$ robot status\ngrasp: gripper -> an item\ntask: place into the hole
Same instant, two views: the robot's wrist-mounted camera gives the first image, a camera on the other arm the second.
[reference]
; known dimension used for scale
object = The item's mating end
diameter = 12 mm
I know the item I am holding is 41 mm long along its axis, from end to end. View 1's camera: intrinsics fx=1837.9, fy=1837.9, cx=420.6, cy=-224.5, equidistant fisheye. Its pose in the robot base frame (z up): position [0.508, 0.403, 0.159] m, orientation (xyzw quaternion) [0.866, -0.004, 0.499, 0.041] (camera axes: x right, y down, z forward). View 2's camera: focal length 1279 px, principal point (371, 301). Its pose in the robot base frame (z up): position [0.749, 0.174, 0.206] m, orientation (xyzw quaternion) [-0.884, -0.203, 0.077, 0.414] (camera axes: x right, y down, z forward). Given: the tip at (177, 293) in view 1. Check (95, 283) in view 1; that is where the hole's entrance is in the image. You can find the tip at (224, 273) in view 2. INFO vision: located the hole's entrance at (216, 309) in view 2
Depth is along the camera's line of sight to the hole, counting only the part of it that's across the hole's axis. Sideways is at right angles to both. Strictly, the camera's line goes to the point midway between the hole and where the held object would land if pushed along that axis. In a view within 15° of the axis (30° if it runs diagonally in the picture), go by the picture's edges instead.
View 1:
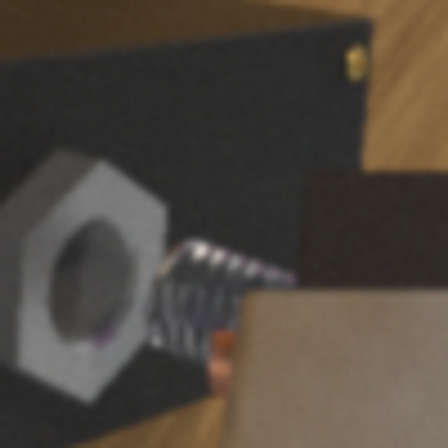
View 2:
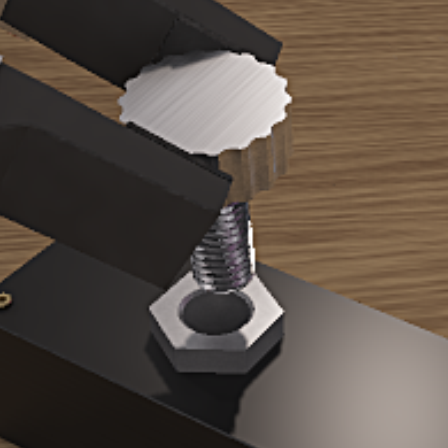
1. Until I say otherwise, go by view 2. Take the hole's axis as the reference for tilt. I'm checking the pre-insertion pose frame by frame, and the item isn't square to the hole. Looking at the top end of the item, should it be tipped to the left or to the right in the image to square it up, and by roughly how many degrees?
To the right, about 2°
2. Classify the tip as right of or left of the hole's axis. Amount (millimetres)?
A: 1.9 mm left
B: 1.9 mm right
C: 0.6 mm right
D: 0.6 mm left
B
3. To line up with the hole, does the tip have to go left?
Yes
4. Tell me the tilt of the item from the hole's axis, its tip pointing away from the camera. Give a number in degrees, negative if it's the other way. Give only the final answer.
6
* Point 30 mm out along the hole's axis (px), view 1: (339, 351)
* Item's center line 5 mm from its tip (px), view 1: (217, 308)
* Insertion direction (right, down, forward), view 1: [-0.86, -0.07, 0.50]
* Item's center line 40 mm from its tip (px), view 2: (205, 106)
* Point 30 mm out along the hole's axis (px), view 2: (208, 183)
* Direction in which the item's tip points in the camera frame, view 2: [0.00, 0.68, 0.73]
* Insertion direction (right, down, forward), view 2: [-0.03, 0.76, 0.65]
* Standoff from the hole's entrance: 9.4 mm
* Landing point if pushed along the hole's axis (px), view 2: (226, 310)
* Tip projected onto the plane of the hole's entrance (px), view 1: (106, 272)
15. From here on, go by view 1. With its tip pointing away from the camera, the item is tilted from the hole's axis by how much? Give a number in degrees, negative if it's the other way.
-4
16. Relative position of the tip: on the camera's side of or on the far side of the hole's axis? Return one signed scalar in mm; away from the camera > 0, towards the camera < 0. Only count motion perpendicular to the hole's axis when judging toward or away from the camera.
1.4
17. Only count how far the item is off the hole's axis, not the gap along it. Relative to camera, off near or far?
Far
